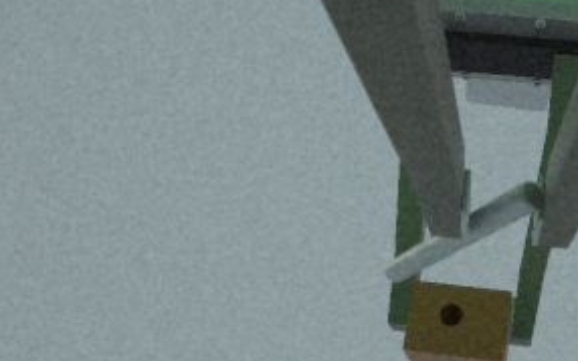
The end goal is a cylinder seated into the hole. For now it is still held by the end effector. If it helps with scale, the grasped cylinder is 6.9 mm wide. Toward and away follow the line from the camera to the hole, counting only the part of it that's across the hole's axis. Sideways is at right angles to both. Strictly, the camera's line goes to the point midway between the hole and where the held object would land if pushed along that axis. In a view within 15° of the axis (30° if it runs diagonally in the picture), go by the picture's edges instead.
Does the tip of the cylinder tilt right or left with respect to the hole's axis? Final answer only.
Left
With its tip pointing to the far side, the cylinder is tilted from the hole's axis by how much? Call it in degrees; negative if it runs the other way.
16
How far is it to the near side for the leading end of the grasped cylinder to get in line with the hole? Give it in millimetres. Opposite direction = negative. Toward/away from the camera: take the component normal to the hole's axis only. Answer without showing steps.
5.5
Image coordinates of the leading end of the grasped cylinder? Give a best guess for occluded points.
[393, 272]
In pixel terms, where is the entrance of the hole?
[451, 314]
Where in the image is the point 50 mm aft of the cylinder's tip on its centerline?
[490, 218]
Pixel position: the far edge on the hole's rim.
[447, 304]
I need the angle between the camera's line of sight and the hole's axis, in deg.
17 degrees
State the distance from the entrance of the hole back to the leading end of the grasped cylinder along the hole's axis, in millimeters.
42.8 mm
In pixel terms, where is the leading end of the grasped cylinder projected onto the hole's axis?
[439, 273]
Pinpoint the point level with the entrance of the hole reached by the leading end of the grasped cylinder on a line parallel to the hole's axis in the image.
[412, 313]
